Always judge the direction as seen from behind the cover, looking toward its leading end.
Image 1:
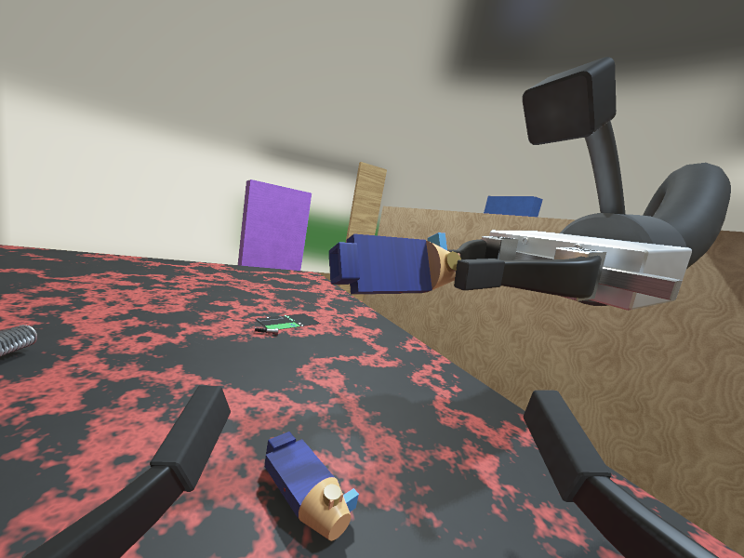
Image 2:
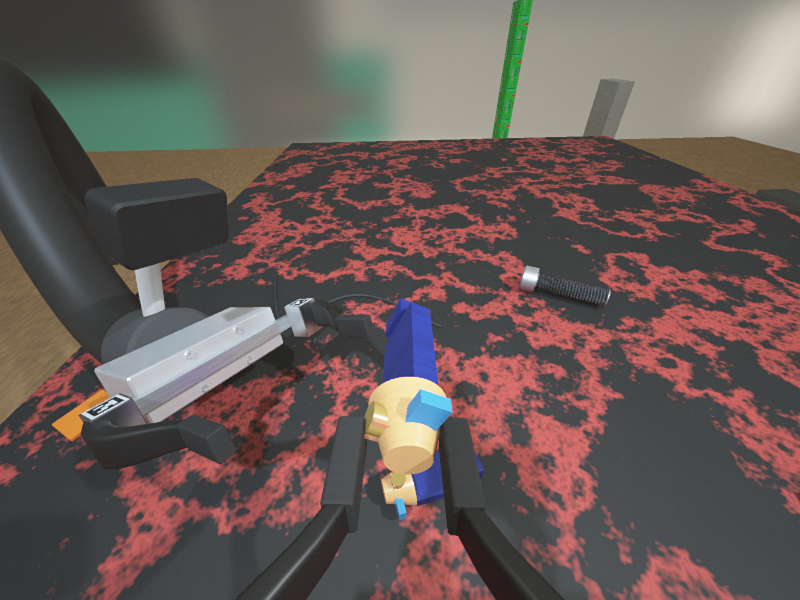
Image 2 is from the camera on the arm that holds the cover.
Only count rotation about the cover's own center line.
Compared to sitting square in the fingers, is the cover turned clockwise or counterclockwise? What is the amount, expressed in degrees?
Clockwise, 26°

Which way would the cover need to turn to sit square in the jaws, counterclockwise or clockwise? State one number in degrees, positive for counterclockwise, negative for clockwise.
26
